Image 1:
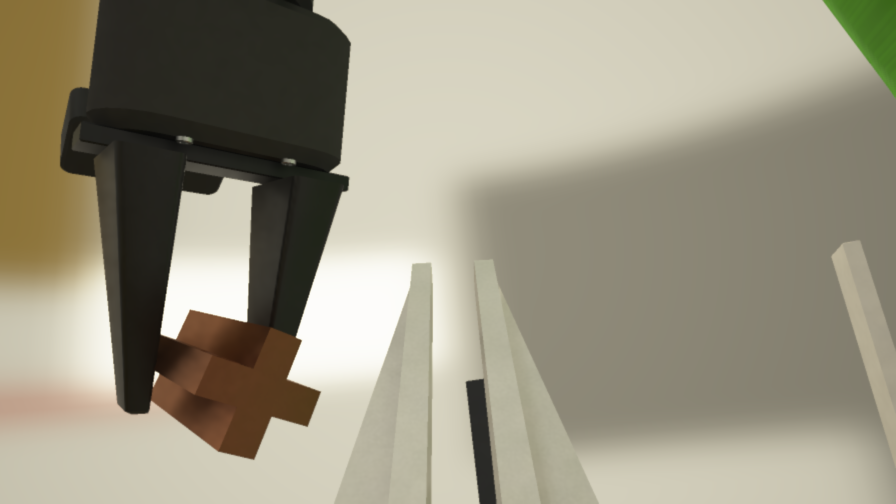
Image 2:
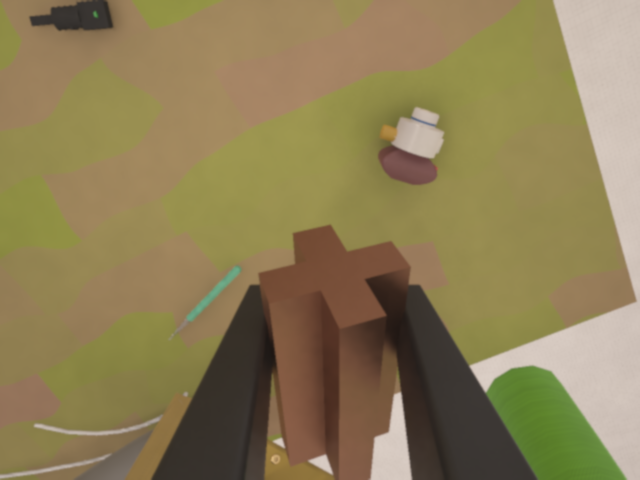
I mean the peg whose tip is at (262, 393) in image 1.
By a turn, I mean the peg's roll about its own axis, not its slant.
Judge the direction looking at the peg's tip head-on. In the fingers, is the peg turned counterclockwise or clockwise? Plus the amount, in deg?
19° clockwise
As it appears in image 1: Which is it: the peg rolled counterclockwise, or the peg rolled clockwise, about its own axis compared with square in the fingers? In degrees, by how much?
19° clockwise
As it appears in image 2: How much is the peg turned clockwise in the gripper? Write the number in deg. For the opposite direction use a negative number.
-19
